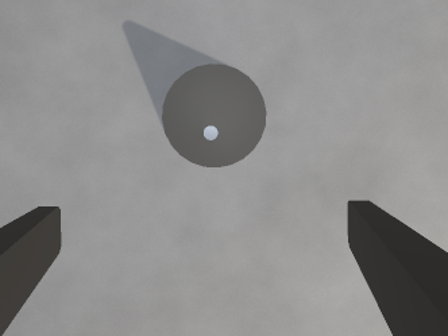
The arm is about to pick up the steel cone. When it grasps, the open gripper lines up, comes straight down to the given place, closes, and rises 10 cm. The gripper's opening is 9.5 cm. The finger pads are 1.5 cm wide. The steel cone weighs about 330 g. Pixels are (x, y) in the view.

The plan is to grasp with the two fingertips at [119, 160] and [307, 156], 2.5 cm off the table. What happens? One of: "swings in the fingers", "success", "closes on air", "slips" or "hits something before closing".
slips
